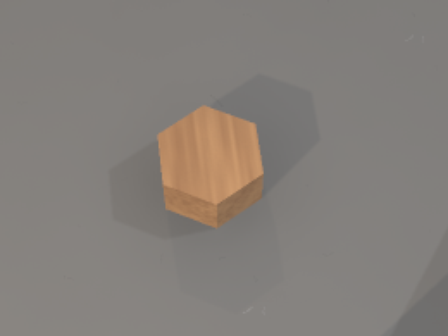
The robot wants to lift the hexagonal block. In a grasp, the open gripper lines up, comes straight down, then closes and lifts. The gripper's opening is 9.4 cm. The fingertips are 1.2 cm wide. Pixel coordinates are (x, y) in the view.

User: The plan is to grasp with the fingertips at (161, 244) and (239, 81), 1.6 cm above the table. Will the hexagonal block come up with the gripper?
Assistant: Yes.
